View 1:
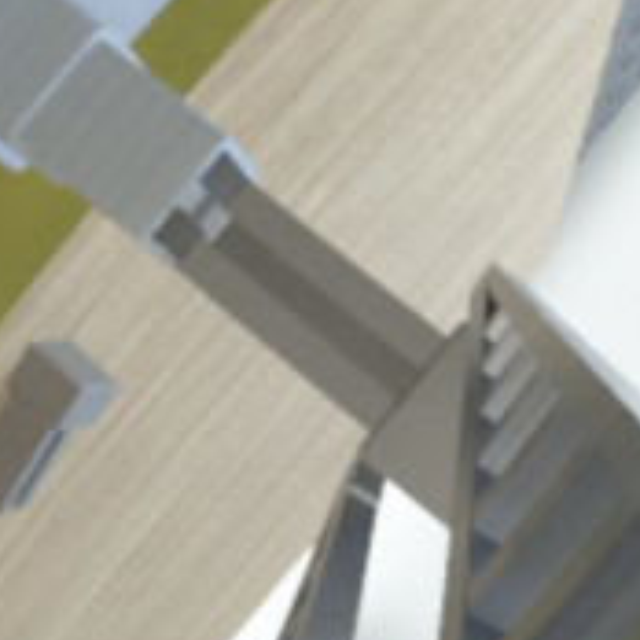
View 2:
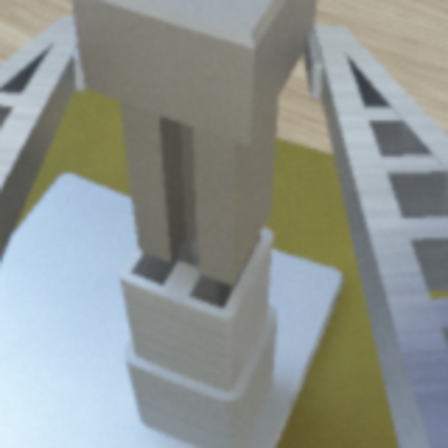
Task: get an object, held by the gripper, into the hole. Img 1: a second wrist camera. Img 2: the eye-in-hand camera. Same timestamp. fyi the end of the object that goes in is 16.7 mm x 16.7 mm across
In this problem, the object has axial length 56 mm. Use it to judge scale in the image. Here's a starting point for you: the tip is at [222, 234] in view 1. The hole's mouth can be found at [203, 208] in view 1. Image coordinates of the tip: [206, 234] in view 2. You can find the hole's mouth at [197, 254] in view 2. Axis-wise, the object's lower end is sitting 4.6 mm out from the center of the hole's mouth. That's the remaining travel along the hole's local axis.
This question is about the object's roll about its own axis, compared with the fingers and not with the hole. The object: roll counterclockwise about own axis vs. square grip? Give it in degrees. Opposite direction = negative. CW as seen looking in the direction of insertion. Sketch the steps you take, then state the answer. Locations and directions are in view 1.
Across its tip, its midline runs from [192, 271] to [253, 197]
Square in the fingers, that would run from [199, 273] to [246, 195]
So it's rolled about 22° clockwise
Final answer: -22

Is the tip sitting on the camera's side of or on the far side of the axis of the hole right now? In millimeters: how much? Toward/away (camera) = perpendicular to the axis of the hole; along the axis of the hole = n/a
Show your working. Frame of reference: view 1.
View 1: tip at [222, 234], hole at [203, 208]
View 2: tip at [206, 234], hole at [197, 254]
Let g be the gap along the axis, d the offset away from view 1's camera, and s the offset downward in view 1
s ≈ 1.1 mm
In view 1 it looks 4.8 mm out along the axis: 0.92 g + 0.4 d = 4.8
In view 2 it looks 3.4 mm out along the axis: 0.58 g + 0.74 d - 0.34 s = 3.4
Solving: g = 4.6 mm, d = 1.5 mm
Final answer: 1.5 mm to the far side

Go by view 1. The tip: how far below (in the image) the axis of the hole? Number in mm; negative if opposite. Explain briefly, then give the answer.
Tip at [222, 234], hole at [203, 208]
Gap along the axis ≈ 4.6 mm
Pushed straight in, it lands at [201, 216]
Its miss has a component of 7.5 px down in the image
Scale that way ≈ 6.56 px/mm
Offset = 7.5 / 6.56 = 1.1 mm
Final answer: 1.1

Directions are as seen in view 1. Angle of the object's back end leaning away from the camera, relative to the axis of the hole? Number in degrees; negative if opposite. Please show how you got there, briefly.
If it were straight, the object would be seen about 68° from end-on
It's seen about 67° from end-on
Its back end leans 68 - 67 = 1° towards the camera, so its tip points away from the camera
Final answer: -1
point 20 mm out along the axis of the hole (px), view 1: [300, 287]
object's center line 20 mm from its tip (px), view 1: [320, 315]
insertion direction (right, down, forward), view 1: [-0.78, -0.60, 0.19]
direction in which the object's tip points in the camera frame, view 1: [-0.77, -0.60, 0.21]
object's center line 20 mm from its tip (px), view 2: [204, 156]
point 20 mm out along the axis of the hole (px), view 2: [193, 179]
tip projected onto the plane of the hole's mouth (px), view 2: [206, 250]
